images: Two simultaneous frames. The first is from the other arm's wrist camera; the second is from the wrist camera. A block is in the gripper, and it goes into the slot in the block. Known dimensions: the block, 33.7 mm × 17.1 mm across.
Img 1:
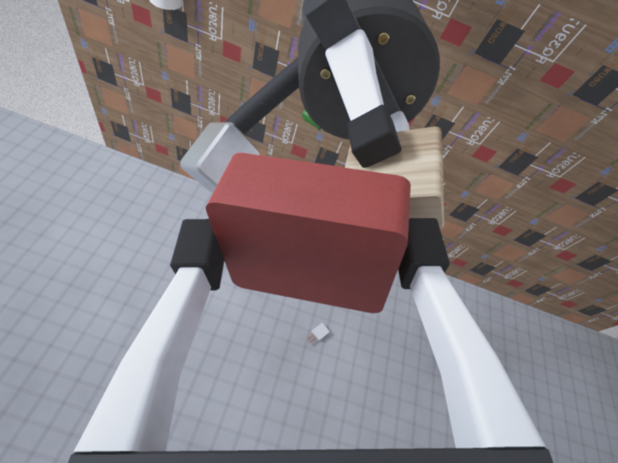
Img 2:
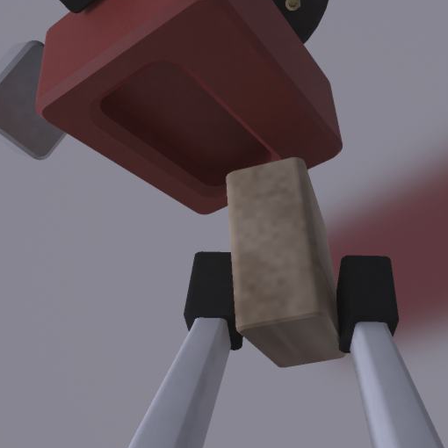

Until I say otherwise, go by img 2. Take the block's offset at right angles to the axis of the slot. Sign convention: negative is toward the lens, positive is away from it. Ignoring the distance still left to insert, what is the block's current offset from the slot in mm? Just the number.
15.4
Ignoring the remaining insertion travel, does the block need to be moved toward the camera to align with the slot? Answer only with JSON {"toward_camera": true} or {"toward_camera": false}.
{"toward_camera": true}
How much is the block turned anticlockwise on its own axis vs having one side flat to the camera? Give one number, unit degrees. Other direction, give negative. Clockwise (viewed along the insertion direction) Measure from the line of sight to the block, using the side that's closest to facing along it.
10
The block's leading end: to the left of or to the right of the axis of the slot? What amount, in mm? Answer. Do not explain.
Right, 18.2 mm
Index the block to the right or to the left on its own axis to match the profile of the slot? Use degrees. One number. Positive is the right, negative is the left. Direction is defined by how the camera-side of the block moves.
-18
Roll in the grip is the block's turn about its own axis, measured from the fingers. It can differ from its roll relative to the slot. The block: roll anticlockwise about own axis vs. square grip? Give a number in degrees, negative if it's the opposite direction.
13
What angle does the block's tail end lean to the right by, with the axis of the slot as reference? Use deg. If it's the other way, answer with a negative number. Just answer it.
0
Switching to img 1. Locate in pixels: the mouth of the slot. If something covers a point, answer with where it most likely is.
x=318, y=207
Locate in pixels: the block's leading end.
x=389, y=215
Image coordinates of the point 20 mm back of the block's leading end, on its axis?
x=393, y=174
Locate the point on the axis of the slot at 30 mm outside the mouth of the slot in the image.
x=334, y=146
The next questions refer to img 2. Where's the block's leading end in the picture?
x=281, y=204
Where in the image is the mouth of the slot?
x=194, y=142
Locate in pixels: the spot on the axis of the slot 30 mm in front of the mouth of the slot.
x=198, y=269
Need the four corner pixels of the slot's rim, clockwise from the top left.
x=91, y=113, x=167, y=63, x=278, y=165, x=212, y=196
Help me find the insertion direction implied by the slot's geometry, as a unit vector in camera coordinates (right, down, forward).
[-0.11, -0.90, 0.43]
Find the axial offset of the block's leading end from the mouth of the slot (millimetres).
7.2 mm
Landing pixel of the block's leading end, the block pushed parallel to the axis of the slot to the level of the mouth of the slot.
x=278, y=179
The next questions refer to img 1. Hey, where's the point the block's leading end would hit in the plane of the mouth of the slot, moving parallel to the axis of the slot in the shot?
x=387, y=232
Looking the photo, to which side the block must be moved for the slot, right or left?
Left
